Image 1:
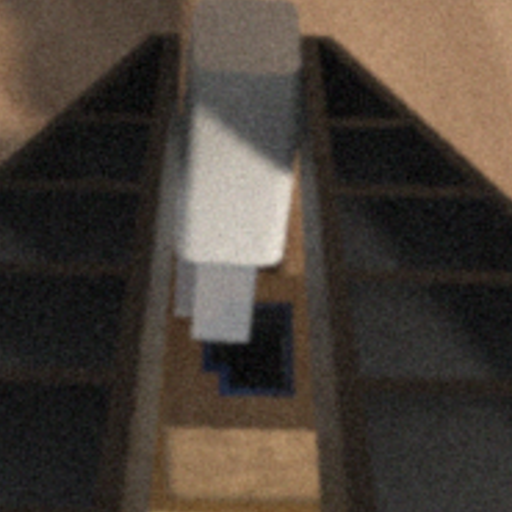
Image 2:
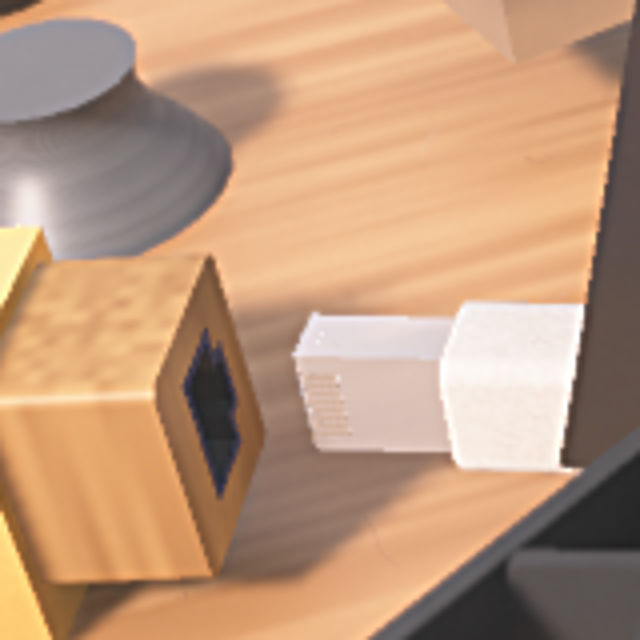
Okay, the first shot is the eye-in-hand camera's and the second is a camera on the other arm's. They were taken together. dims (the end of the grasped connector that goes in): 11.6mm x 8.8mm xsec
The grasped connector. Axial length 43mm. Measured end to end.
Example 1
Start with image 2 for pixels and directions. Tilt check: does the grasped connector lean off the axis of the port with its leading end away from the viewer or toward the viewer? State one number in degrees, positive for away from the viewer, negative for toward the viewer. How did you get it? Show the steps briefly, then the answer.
If it were straight, the grasped connector would be seen about 73° from end-on
It's seen about 71° from end-on
Its rear end leans 73 - 71 = 2° toward the viewer, so its leading end points away from the viewer
Answer: 2

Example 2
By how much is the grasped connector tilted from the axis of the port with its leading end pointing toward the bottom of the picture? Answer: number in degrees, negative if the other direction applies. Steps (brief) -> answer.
Leading end at [312, 382]
20 mm back along its center line: [510, 387]
If it were straight, that would be at [511, 372]
The difference has a component of 14.5 px toward the bottom of the picture
At about 10.26 px/mm, that's 14.5 / 10.26 = 1.4 mm
Its rear end leans asin(1.4 / 20) = 4° that way, so its leading end points toward the top of the picture
Answer: -4

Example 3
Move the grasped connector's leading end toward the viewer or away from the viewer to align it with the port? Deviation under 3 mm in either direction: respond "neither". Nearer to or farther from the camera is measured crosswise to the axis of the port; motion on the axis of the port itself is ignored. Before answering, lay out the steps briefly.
Image 2: leading end at [312, 382], port at [212, 414]
Image 1: leading end at [220, 303], port at [256, 347]
Let g be the gap along the axis, d the offset away from image 2's camera, and s the offset downward in image 2
s ≈ -2.7 mm
In image 2 it looks 9.7 mm out along the axis: 0.94 g + 0.33 d = 9.7
In image 1 it looks -4.6 mm across the axis (right is positive): -0.81 d + 0.59 s = -4.6
Solving: g = 9.0 mm, d = 3.7 mm
Answer: toward
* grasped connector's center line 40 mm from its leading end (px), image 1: [244, 58]
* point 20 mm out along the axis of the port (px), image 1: [259, 248]
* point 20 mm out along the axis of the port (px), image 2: [413, 405]
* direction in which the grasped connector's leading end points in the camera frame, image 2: [-0.99, -0.03, 0.13]
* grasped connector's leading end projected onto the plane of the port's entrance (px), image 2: [224, 386]
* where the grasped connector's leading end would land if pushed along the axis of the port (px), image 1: [220, 346]

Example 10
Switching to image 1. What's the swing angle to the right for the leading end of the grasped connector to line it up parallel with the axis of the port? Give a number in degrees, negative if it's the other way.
4

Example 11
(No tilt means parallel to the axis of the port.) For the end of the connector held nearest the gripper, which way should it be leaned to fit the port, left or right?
left

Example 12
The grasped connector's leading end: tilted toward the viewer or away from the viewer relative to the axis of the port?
toward

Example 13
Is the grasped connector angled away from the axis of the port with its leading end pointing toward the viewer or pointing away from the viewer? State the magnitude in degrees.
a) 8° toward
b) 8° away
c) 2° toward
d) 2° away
c
